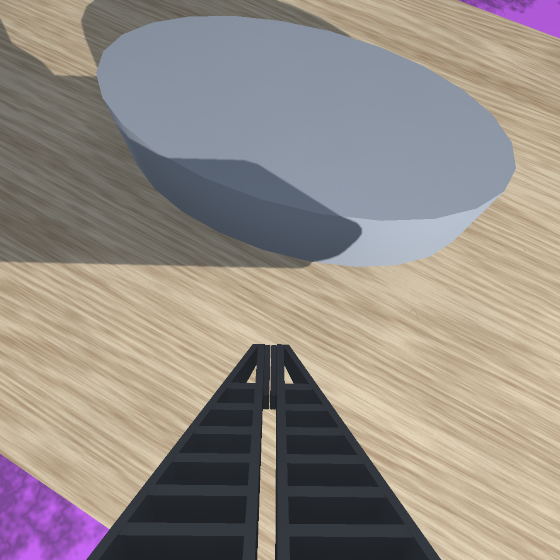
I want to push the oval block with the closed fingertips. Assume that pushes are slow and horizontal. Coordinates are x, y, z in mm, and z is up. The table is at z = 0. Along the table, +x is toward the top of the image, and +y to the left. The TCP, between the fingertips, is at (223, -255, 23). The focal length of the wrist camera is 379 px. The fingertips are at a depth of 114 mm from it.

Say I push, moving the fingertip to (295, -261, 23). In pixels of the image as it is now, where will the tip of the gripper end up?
(287, 155)

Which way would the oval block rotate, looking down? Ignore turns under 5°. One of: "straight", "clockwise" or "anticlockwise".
straight

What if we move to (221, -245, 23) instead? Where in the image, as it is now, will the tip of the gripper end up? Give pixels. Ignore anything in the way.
(236, 357)

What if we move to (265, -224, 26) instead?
(177, 223)
